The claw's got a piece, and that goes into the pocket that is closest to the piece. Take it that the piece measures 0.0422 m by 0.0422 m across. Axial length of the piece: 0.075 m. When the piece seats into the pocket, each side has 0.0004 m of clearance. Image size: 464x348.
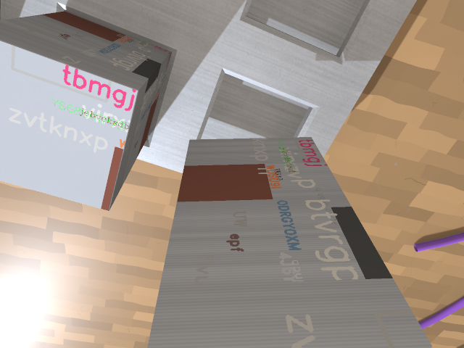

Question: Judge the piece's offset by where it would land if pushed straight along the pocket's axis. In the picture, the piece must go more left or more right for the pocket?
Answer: More right
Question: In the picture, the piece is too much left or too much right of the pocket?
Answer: Too much left
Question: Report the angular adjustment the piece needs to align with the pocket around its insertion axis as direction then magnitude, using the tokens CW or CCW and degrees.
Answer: CW 22.0
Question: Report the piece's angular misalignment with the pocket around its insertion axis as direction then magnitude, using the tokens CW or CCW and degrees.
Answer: CCW 22.0
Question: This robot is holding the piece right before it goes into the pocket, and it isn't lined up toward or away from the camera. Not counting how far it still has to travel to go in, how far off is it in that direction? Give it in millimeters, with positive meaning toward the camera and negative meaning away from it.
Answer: -5.8 mm
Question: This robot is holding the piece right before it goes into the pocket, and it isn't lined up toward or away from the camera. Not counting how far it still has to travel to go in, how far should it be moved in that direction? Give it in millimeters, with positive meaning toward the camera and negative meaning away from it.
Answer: +5.8 mm
